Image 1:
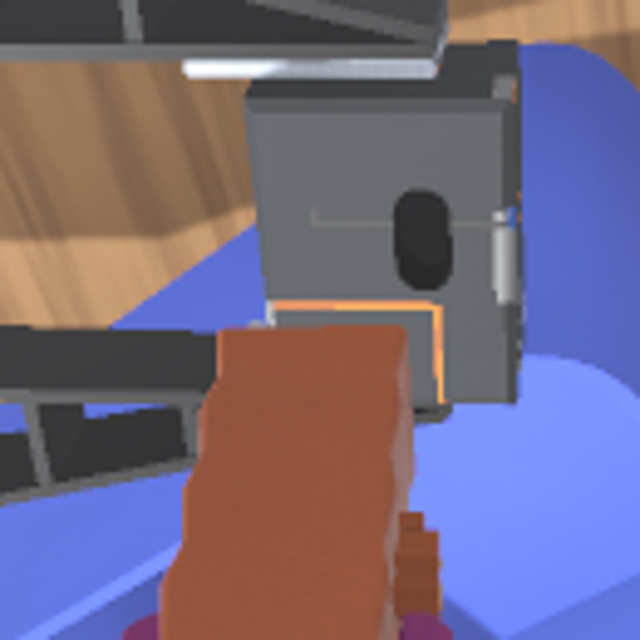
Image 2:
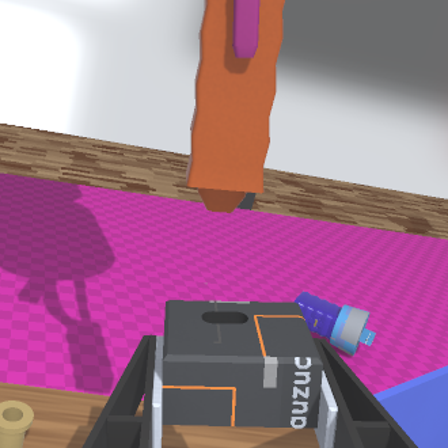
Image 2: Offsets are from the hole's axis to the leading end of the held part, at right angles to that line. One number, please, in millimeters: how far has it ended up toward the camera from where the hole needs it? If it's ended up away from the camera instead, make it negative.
+5 mm
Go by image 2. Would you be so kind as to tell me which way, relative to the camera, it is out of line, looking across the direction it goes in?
Toward the camera
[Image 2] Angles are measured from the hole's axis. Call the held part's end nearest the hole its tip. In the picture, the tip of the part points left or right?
left
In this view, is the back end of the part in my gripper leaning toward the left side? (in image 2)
No
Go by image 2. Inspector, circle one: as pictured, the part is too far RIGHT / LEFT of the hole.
Left
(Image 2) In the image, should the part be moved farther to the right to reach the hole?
Yes
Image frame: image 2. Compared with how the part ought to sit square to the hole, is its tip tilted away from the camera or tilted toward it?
Toward it
